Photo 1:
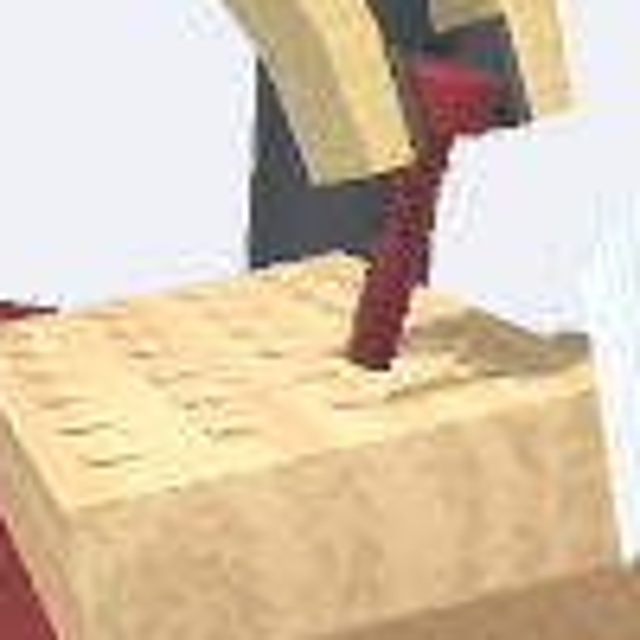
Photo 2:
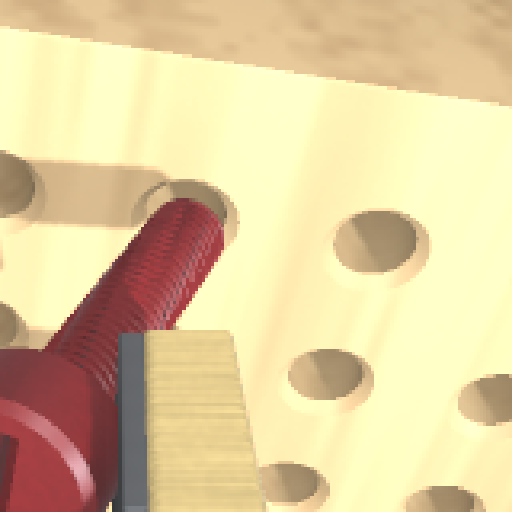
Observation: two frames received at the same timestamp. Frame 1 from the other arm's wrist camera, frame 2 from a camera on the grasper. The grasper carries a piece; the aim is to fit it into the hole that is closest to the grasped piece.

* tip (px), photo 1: [367, 362]
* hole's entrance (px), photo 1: [362, 398]
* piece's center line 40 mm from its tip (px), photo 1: [437, 102]
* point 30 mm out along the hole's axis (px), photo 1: [337, 208]
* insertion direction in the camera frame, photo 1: [0.17, 0.94, 0.29]
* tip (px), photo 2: [187, 234]
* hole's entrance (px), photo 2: [184, 222]
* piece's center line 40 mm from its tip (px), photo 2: [24, 453]
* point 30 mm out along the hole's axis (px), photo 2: [171, 440]
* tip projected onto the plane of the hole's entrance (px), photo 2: [190, 190]
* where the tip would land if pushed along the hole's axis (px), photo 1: [373, 404]
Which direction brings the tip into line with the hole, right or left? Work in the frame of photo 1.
left
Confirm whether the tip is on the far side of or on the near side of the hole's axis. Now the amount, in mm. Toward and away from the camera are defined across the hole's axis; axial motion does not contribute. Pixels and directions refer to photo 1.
near side, 3.9 mm
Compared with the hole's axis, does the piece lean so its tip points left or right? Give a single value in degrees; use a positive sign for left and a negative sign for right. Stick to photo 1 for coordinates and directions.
21
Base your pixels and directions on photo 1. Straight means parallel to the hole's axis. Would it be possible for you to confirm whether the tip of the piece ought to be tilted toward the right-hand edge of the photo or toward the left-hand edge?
It ought to be tilted toward the right-hand edge.
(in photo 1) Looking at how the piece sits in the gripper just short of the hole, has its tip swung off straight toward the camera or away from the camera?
Its tip has swung 5° away from the camera.
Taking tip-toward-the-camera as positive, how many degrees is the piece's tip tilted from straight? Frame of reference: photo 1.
-5 degrees
